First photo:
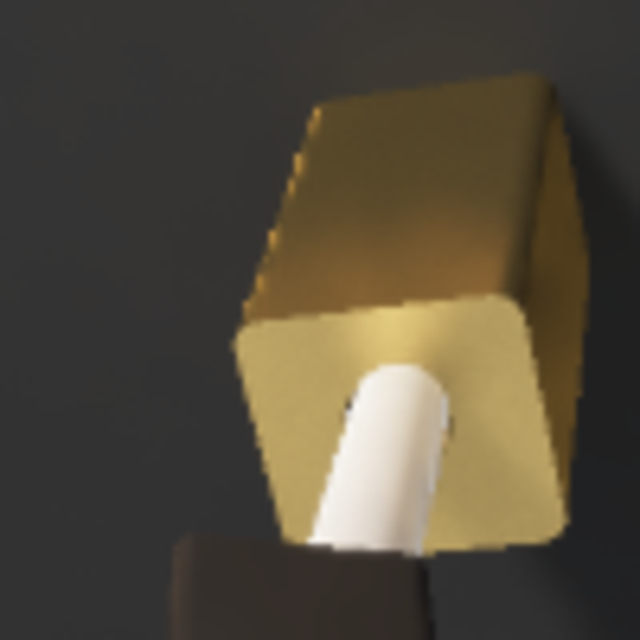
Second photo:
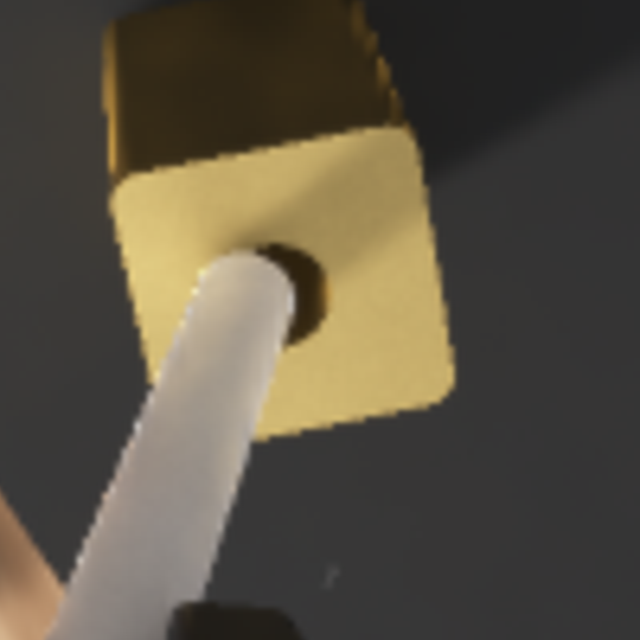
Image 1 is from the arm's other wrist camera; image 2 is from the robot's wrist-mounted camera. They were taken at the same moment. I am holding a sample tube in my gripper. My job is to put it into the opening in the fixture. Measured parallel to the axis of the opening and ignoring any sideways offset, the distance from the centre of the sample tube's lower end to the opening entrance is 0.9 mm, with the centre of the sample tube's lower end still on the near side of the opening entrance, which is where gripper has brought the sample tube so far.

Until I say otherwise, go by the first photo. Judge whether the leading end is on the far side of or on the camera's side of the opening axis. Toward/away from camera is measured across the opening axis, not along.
Camera's side
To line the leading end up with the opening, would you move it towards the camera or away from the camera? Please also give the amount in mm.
2.5 mm away
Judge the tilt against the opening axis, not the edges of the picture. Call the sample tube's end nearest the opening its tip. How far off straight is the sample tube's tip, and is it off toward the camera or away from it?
12°, away from the camera
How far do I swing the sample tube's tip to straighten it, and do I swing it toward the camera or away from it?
12°, toward the camera
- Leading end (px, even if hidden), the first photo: (402, 405)
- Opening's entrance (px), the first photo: (397, 423)
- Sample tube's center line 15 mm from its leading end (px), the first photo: (385, 471)
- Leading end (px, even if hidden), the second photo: (246, 295)
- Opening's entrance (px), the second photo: (275, 297)
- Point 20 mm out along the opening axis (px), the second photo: (295, 399)
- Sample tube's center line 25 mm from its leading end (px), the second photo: (200, 417)
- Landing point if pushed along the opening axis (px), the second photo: (245, 291)
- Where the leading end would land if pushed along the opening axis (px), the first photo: (403, 400)
